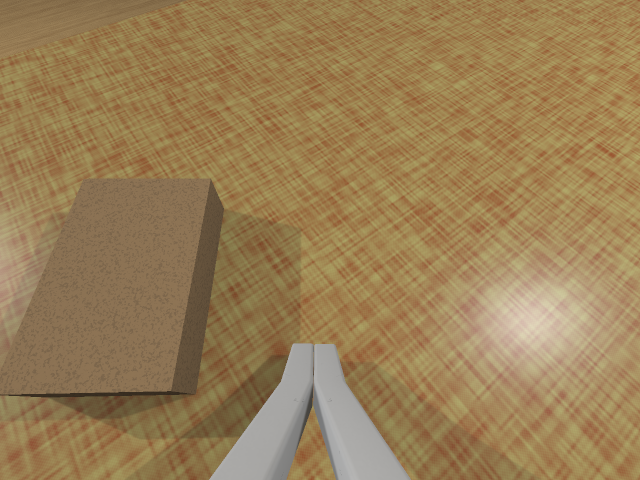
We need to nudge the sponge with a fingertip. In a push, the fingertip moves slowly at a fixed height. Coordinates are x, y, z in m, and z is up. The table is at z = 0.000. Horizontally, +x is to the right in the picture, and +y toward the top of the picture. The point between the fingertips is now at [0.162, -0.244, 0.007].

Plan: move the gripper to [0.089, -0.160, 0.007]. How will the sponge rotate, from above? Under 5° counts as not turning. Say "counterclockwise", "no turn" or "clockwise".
counterclockwise
